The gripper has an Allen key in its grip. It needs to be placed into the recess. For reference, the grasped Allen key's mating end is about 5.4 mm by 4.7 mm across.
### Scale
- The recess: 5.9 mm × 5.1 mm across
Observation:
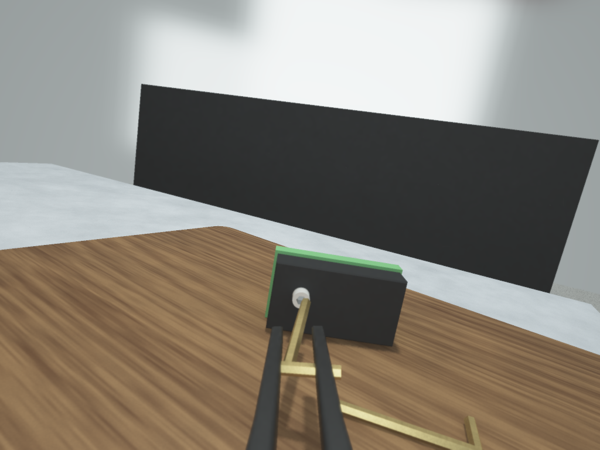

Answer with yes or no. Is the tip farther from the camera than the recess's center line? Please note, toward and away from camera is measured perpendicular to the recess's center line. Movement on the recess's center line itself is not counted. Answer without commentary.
No
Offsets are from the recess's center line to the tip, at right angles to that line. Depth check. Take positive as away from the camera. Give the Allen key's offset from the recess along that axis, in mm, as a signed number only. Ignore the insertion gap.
-2.9
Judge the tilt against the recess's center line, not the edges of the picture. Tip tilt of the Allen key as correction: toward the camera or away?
As correction, the tip should be tilted 2° away from the camera.
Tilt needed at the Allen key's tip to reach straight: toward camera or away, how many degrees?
Away, 2°
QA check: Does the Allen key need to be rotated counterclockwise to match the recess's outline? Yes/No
No
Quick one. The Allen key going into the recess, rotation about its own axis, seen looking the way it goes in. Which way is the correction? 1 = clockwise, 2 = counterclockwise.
1
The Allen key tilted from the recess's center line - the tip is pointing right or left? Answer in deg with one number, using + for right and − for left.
+9
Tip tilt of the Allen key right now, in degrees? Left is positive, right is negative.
-9°
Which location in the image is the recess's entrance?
(301, 300)
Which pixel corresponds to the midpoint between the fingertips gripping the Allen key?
(297, 332)
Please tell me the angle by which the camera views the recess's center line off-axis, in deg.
23°
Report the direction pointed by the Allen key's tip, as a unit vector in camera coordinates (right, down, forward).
[0.14, -0.24, 0.96]
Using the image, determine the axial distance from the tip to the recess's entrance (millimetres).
8.9 mm
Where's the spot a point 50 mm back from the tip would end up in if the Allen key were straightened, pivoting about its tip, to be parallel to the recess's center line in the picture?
(309, 349)
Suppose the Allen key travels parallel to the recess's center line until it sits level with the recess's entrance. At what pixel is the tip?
(305, 295)
